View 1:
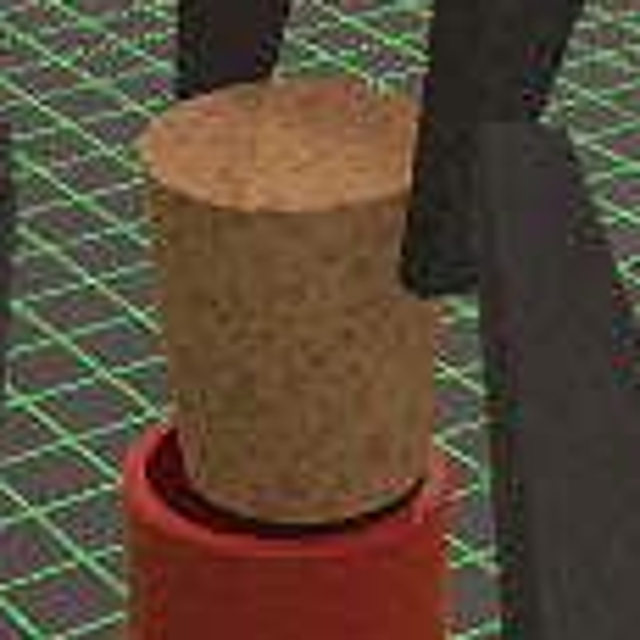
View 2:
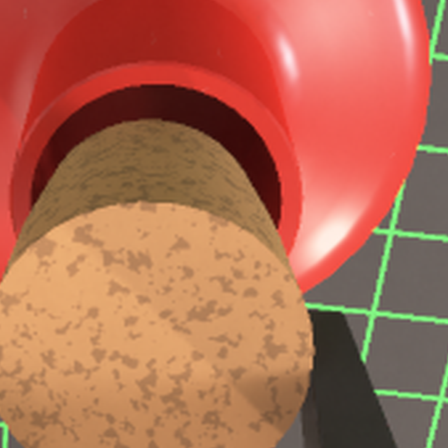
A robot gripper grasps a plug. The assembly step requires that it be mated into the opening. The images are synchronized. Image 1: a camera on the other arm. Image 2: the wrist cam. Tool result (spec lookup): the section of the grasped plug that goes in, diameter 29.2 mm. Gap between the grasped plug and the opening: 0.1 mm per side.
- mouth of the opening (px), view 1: x=285, y=466
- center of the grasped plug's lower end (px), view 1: x=305, y=457
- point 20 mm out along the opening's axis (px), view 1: x=284, y=295
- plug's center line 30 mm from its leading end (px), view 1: x=296, y=199
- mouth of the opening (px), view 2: x=156, y=205
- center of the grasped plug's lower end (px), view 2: x=149, y=224
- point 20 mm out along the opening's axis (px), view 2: x=156, y=275
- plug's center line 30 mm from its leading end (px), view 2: x=148, y=329
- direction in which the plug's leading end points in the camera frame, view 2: [0.00, -0.42, 0.91]
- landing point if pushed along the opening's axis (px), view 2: x=149, y=222
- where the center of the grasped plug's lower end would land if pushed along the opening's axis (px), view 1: x=305, y=462
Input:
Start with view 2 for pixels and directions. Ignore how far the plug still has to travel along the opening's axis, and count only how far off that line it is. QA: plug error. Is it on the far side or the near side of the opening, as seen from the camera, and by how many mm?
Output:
Far side, 2 mm
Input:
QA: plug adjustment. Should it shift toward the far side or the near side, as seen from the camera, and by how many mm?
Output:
Near side, 2 mm
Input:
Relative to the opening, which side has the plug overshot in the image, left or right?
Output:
Left
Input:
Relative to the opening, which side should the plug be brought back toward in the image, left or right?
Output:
Right
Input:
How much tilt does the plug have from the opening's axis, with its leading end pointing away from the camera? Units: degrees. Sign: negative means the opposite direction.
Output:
2
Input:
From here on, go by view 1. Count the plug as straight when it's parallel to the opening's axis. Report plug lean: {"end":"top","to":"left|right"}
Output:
{"end":"top","to":"left"}
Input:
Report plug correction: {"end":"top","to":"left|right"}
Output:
{"end":"top","to":"right"}
